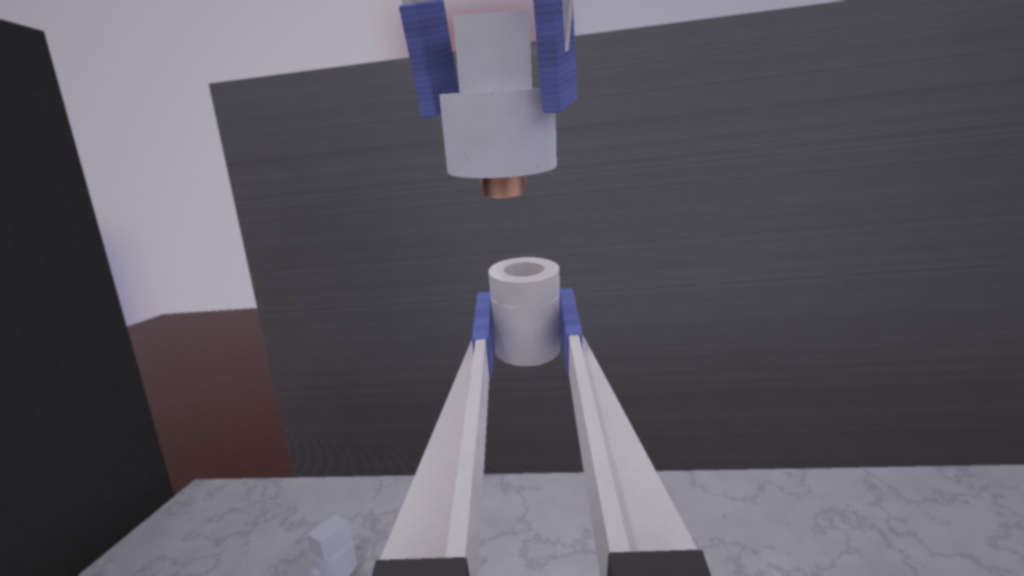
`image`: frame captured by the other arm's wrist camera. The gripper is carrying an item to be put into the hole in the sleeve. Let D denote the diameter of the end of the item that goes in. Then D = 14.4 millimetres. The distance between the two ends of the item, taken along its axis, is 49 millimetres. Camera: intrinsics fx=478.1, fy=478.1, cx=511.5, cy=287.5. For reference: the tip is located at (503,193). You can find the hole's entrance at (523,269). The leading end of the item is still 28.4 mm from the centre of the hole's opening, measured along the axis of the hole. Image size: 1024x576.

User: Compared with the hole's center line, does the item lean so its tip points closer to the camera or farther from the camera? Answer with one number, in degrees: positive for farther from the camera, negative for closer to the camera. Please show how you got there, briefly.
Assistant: If it were straight, the item would be seen about 79° from end-on
It's seen about 79° from end-on
Its tail end leans 79 - 79 = 0°
Final answer: 0
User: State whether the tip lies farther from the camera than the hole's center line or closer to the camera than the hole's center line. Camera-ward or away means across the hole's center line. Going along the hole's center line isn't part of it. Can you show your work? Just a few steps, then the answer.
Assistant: Tip at (503,193), hole at (523,269)
Gap along the axis ≈ 28.4 mm
Pushed straight in, it lands at (508,274)
Its miss has a component of 5.0 px closer to the camera
Scale that way ≈ 1.02 px/mm
Offset = 5.0 / 1.02 = 4.9 mm
Final answer: closer
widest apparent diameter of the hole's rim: 41 px
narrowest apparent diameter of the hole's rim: 14 px
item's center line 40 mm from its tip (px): (495,56)
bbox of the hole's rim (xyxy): [503, 262, 544, 276]
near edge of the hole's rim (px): (524,276)
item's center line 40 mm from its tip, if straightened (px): (495,56)
